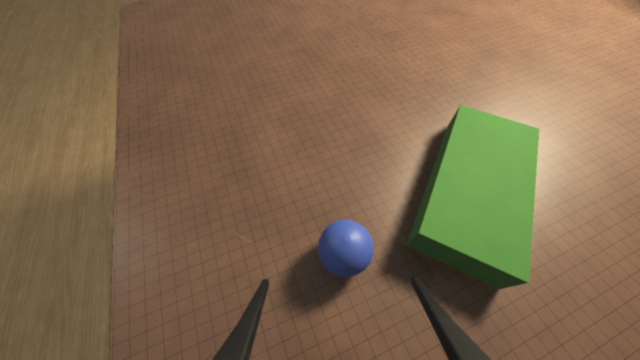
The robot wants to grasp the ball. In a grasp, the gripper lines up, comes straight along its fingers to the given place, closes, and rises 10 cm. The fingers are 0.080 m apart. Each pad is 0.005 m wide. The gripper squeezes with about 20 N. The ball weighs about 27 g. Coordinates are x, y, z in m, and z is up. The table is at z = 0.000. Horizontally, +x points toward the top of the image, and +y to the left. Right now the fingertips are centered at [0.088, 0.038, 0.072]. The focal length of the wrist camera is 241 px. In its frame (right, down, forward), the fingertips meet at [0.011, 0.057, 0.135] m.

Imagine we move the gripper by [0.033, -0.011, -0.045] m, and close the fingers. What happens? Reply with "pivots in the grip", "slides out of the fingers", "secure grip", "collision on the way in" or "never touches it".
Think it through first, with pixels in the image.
Open fingertips: [298, 246] and [399, 245]
Their height above the table: 0.027 m
Way in: clear.
The fingers overlap it by 0.019 m from their tips.
Width at the pads: 0.042 m
Once gripped, the pads press on it about 15° from head-on.
Weight: about 27 g
Center of mass: [345, 247]
The pads can hold that.
Answer: secure grip

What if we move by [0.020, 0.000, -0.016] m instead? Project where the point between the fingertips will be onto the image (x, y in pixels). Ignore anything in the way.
[337, 252]

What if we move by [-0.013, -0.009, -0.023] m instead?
[352, 311]

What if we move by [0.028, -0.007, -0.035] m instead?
[344, 248]

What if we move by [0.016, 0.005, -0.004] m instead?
[329, 254]
